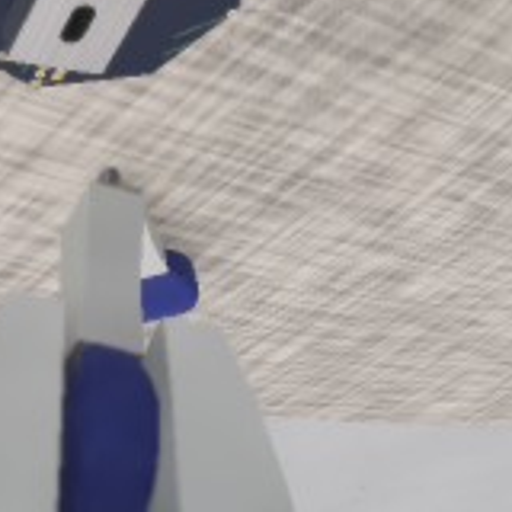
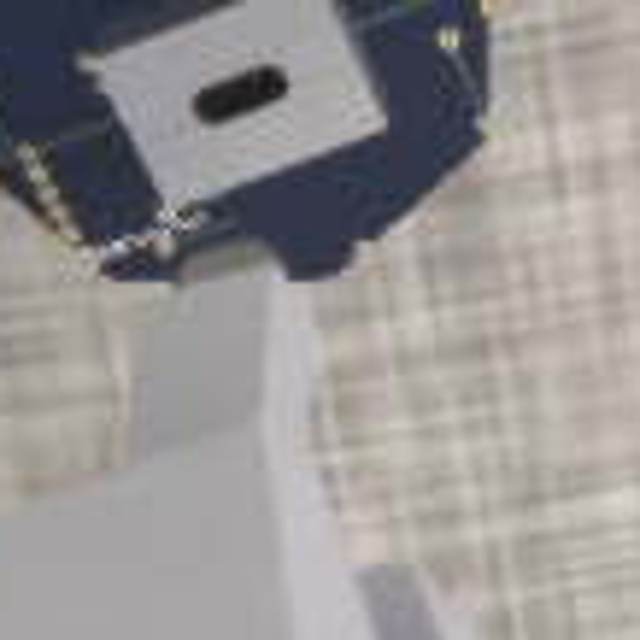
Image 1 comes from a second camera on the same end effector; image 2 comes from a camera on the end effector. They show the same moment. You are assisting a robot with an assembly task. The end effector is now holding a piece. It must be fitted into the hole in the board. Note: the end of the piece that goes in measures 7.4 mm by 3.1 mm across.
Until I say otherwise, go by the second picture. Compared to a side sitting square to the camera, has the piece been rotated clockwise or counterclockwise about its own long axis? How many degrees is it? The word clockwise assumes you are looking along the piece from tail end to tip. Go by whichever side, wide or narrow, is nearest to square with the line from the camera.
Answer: 27° counterclockwise

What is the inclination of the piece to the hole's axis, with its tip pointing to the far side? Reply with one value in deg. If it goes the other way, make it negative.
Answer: -16

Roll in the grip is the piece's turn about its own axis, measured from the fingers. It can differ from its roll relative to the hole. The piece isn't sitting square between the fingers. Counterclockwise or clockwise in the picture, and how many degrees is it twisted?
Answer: Clockwise, 9°

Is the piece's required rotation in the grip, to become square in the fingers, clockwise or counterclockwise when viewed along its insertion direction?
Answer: Counterclockwise

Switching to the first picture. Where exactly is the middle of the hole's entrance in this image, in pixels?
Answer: (77, 24)

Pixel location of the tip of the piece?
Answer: (104, 183)

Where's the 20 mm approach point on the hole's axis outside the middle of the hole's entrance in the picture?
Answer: (98, 145)

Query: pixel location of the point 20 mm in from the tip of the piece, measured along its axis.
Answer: (97, 313)

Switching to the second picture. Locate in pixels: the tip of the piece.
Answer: (229, 257)

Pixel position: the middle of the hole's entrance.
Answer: (240, 95)

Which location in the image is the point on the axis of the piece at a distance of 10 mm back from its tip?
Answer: (221, 369)

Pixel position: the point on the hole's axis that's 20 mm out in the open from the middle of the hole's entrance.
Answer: (232, 217)

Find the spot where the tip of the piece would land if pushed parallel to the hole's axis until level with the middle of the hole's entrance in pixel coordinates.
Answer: (240, 95)

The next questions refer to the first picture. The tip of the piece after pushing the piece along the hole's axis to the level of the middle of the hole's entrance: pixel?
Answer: (78, 24)
